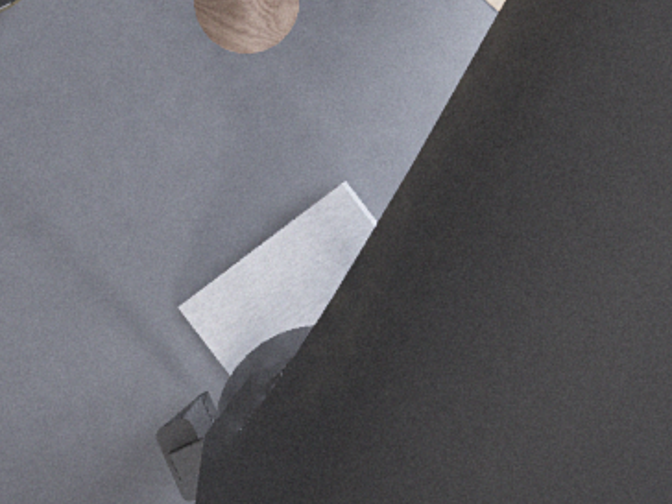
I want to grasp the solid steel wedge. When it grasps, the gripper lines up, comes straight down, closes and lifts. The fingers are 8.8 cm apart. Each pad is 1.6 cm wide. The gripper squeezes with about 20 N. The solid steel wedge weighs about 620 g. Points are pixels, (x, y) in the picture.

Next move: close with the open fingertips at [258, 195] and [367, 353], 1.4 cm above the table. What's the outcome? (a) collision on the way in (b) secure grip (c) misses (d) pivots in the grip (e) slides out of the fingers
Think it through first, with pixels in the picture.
Way in: clear.
The fingers overlap it by 0.5 cm from their tips.
Width at the pads: 5.6 cm
Once gripped, the pads press on it head-on.
Weight: about 620 g
Center of mass: [318, 276], 0.2 cm horizontally from the middle of where it's gripped
The pads can hold that.
Answer: b
